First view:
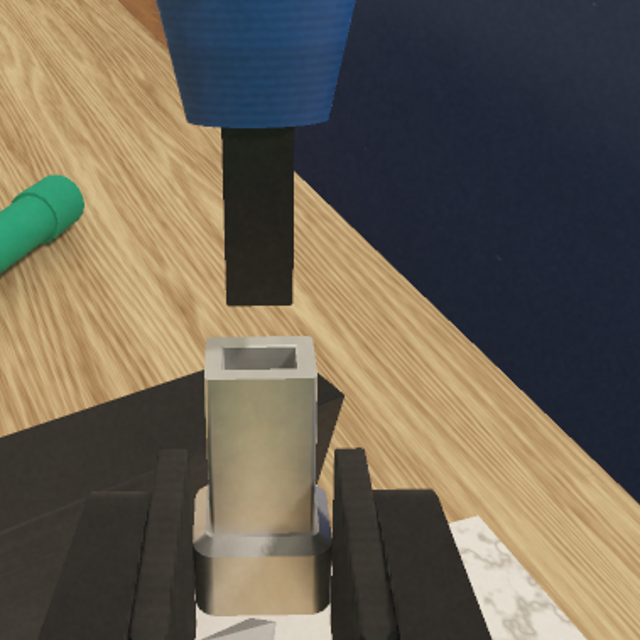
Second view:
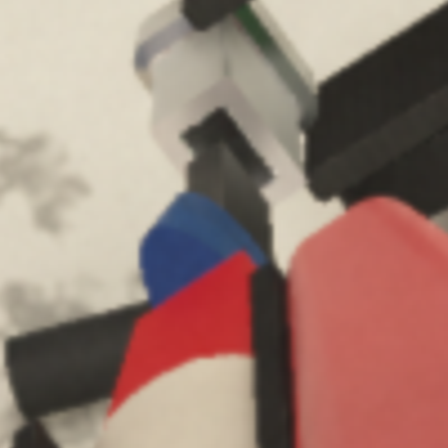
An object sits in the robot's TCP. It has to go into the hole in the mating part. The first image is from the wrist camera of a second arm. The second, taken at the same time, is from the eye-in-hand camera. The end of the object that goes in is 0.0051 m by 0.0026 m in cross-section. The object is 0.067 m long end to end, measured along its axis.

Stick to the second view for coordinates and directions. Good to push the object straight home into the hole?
Yes. It's lined up and straight, so guide it straight in.
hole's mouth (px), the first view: [260, 357]
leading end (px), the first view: [259, 298]
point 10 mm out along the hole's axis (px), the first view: [258, 242]
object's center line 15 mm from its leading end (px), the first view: [257, 109]
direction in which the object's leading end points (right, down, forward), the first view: [0.02, 0.90, 0.43]
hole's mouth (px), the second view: [227, 156]
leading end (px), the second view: [228, 183]
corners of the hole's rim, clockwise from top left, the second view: [179, 135], [223, 105], [276, 177], [232, 207]
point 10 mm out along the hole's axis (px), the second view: [229, 208]
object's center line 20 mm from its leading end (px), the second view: [232, 302]
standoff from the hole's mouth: 5.3 mm
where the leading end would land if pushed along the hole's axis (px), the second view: [227, 156]
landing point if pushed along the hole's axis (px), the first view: [260, 357]
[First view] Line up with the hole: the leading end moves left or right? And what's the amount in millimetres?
0.0 mm
